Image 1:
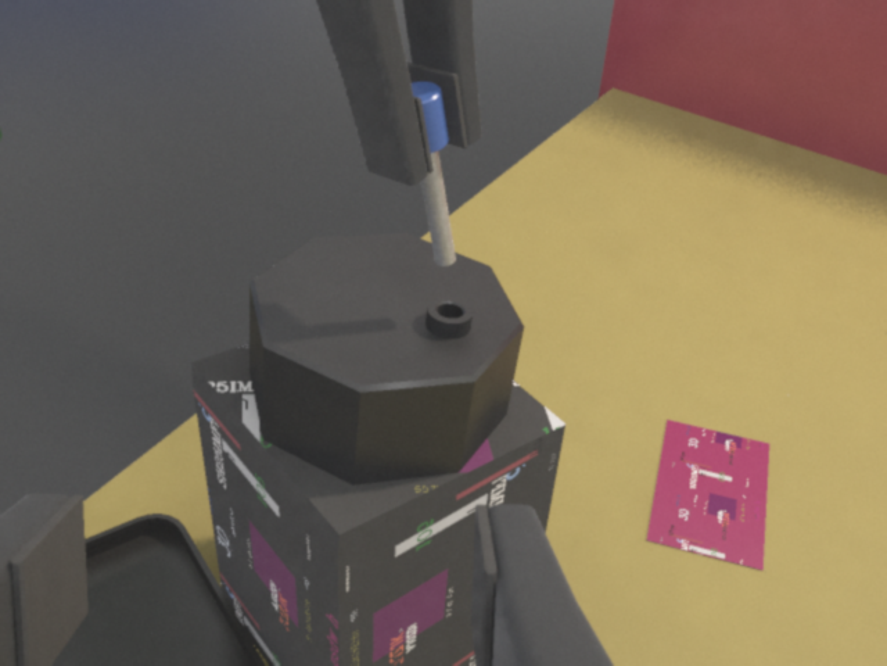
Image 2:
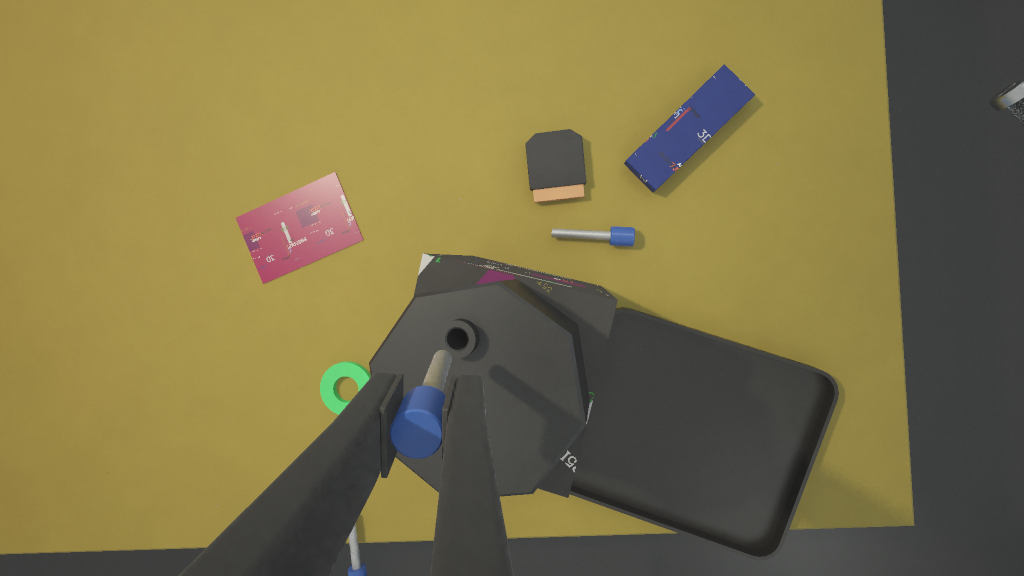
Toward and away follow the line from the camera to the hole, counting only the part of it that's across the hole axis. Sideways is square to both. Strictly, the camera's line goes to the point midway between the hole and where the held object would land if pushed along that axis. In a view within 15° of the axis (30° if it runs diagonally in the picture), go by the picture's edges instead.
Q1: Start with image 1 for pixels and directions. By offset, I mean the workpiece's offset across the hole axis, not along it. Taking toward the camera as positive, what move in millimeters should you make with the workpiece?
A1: 2.9 mm

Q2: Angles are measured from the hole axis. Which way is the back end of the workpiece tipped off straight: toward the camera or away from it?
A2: The back end is tipped toward the camera.

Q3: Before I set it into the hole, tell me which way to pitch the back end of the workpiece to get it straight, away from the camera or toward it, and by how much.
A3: Away from the camera by 4°

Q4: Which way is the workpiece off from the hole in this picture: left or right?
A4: left

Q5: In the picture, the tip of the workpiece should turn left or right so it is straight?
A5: left

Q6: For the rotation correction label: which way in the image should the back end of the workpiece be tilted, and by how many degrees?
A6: Right, 14°
